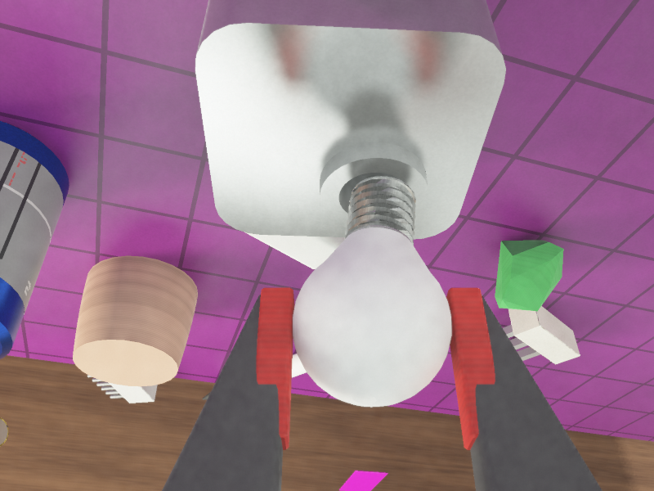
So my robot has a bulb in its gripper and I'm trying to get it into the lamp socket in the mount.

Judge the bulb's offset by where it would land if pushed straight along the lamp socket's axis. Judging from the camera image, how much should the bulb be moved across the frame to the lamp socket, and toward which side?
2.4 mm toward the left
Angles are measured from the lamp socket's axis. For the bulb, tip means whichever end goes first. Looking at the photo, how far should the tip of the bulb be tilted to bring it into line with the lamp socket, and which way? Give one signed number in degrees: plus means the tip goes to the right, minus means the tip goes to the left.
-7°
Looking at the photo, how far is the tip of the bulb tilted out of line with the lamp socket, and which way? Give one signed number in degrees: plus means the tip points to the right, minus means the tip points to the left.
7°
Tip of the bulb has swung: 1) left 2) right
2
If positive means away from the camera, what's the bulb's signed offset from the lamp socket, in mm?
-3.2 mm
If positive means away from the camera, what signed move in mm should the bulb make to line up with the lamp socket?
+3.2 mm
